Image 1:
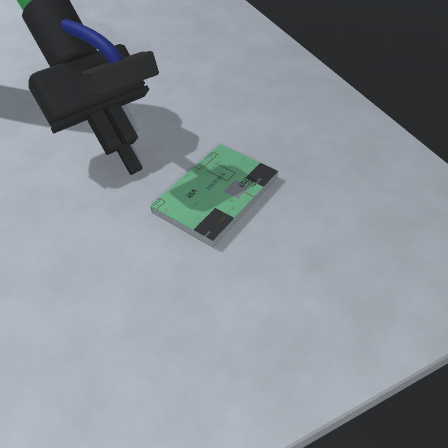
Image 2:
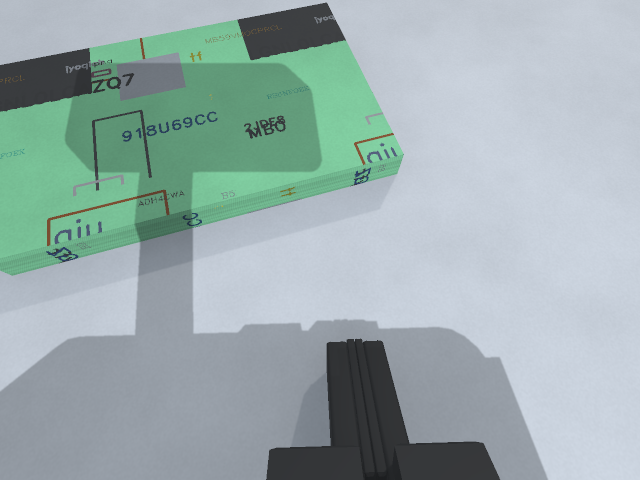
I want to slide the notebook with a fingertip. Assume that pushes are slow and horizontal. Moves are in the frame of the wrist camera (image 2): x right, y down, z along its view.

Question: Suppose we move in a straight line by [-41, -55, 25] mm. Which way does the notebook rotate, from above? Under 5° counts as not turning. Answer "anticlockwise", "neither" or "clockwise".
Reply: neither
